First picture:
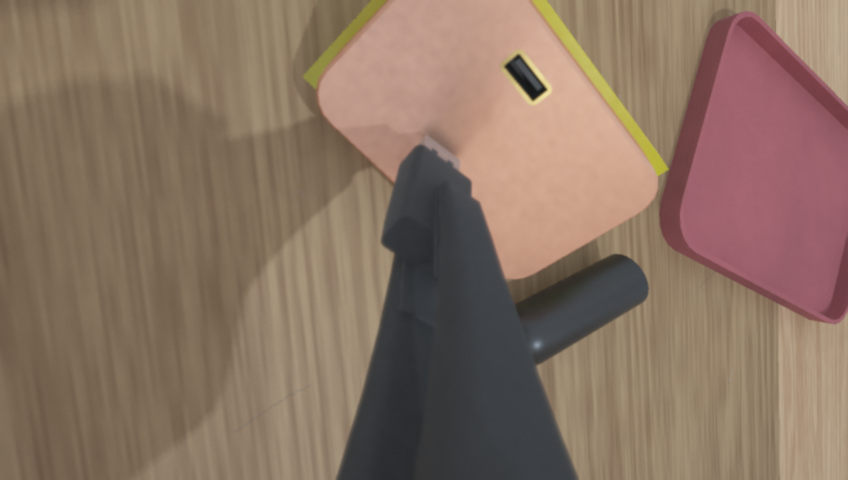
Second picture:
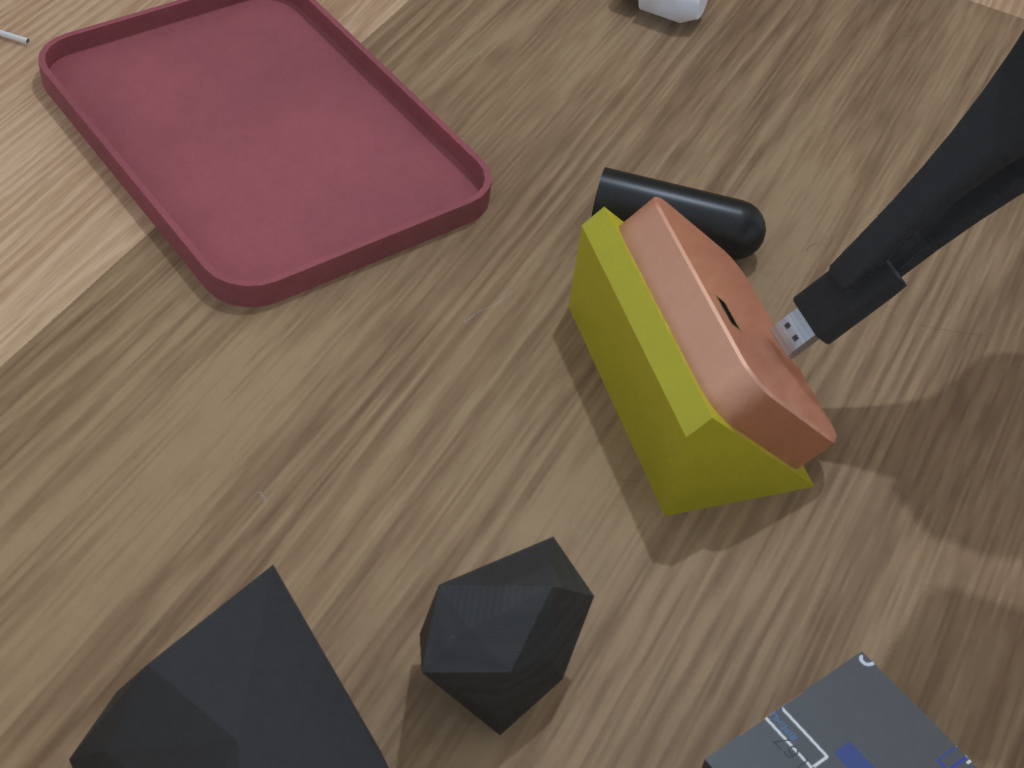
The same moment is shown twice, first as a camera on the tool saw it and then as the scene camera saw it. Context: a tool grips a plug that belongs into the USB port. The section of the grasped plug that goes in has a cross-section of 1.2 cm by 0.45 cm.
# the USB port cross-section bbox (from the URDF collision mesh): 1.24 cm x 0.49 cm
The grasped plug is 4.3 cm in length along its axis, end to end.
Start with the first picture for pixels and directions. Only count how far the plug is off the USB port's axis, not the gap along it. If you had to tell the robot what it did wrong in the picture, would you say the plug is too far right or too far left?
I'd say it's too far left.

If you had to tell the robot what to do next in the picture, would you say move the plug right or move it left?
I'd say move it right.

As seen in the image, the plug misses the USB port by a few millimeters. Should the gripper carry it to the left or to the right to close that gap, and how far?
To the right, 23.2 mm

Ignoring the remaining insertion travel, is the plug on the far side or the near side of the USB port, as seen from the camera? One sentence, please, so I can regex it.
It is on the far side.

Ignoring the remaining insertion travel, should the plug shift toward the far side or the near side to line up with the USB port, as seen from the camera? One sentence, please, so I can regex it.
It should shift toward the near side.

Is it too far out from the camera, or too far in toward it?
Too far out from the camera, 18.7 mm.

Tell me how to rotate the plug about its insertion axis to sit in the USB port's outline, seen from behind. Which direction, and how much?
Clockwise, 9.0 degrees

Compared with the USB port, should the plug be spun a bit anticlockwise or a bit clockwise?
clockwise
